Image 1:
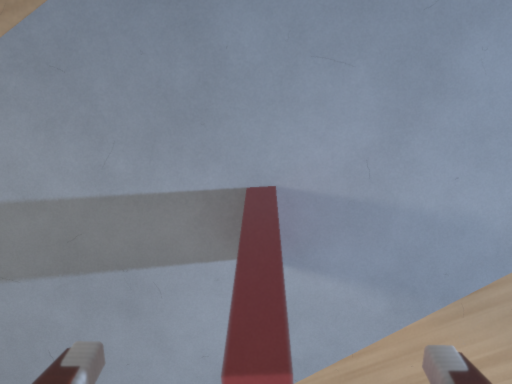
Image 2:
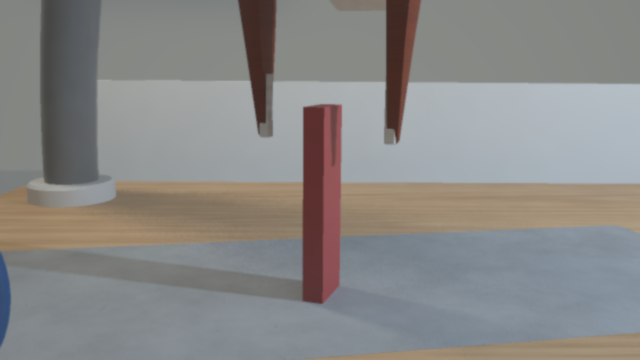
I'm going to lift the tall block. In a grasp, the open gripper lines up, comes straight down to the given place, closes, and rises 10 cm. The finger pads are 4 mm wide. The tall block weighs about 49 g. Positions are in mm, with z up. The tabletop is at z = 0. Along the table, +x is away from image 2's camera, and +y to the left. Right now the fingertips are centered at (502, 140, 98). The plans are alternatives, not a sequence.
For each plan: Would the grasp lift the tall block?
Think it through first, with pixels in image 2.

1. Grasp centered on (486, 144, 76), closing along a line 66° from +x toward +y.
Open fingertips: (262, 174) and (378, 184)
Their height above the table: 76 mm
Way in: clear.
The fingers overlap it by 43 mm from their tips.
Width at the pads: 13 mm
Once gripped, the pads press on it head-on.
Weight: about 49 g
Center of mass: (322, 202), 11 mm horizontally from the middle of where it's gripped
The pads can hold that.
Answer: Yes.

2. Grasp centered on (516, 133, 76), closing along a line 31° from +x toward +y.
Open fingertips: (306, 163) and (369, 181)
Their height above the table: 76 mm
Way in: clear.
The fingers overlap it by 44 mm from their tips.
They only catch its edge, so the first finger pushes it aside.
Answer: No.

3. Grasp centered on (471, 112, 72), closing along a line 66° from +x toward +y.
Open fingertips: (314, 186) and (440, 198)
Their height above the table: 72 mm
Way in: a finger hits the tall block at (304, 106).
Answer: No.

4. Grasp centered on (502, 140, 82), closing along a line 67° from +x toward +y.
Open fingertips: (271, 161) and (384, 170)
Their height above the table: 82 mm
Way in: clear.
The fingers overlap it by 37 mm from their tips.
Width at the pads: 12 mm
Once gripped, the pads press on it head-on.
Weight: about 49 g
Center of mass: (322, 202), 5 mm horizontally from the middle of where it's gripped
The pads can hold that.
Answer: Yes.

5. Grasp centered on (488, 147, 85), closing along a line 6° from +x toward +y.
Open fingertips: (307, 155) and (319, 175)
Their height above the table: 85 mm
Way in: clear.
The fingers overlap it by 35 mm from their tips.
They meet a corner or a slope.
That's too steep for friction to hold.
Answer: No.

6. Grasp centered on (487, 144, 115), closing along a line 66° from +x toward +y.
Open fingertips: (261, 111) and (379, 116)
Their height above the table: 115 mm
Way in: clear.
The fingers overlap it by 4 mm from their tips.
Width at the pads: 13 mm
Once gripped, the pads press on it head-on.
Weight: about 49 g
Center of mass: (322, 202), 11 mm horizontally from the middle of where it's gripped
The pads can hold that.
Answer: Yes.
